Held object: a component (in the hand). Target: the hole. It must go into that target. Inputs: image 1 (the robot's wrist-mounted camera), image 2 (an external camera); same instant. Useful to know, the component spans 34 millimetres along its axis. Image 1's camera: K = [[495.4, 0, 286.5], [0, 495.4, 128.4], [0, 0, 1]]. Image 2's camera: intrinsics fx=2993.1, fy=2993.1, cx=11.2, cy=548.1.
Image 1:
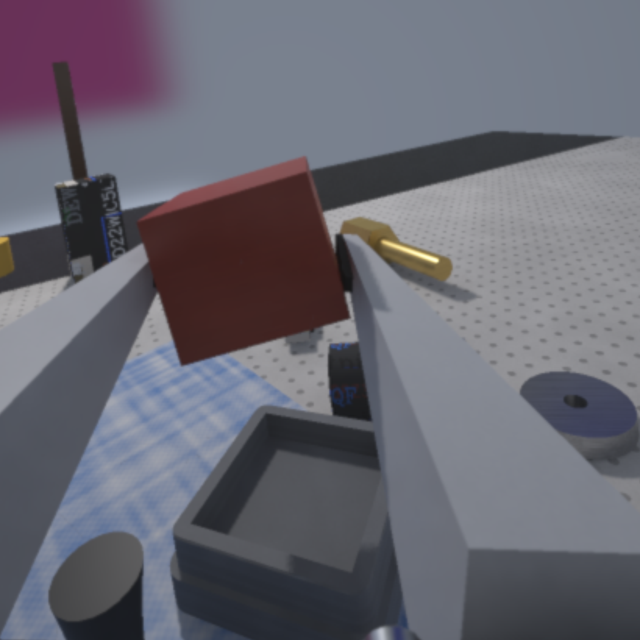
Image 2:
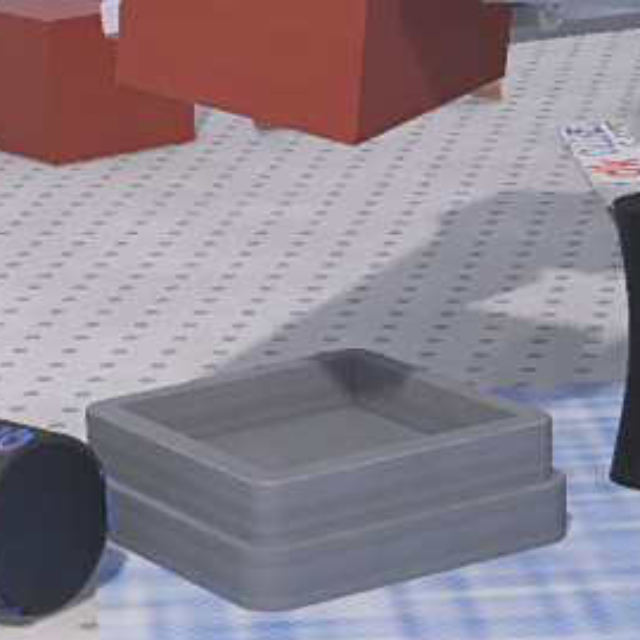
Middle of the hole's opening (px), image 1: [299, 476]
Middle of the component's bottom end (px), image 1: [271, 308]
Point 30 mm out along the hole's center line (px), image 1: [284, 373]
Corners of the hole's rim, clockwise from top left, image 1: [265, 412], [393, 435], [351, 572], [190, 523]
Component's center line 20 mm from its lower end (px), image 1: [249, 236]
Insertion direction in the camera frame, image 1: [0.14, 0.99, 0.09]
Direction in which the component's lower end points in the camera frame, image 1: [0.29, 0.96, 0.02]
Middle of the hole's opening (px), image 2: [313, 410]
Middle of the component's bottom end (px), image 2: [312, 80]
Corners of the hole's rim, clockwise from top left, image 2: [115, 405], [351, 355], [520, 415], [270, 472]
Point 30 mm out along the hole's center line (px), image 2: [307, 211]
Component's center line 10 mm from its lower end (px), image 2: [317, 12]
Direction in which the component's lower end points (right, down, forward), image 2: [-0.02, 0.89, 0.46]
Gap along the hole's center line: 4.89 cm
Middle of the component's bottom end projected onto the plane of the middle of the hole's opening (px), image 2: [321, 409]
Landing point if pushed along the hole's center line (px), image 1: [296, 478]
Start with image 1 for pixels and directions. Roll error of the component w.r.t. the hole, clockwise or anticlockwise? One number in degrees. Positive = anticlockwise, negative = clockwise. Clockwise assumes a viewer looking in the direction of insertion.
+23
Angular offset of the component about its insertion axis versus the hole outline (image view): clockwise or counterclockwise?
counterclockwise
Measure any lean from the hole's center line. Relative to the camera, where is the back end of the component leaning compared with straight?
Away from the camera
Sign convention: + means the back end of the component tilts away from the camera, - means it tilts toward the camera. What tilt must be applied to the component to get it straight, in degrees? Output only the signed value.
-5
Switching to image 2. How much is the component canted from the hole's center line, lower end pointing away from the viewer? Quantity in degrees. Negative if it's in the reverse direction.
+8
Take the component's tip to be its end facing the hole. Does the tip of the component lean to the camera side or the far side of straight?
It leans to the far side, by 8°.
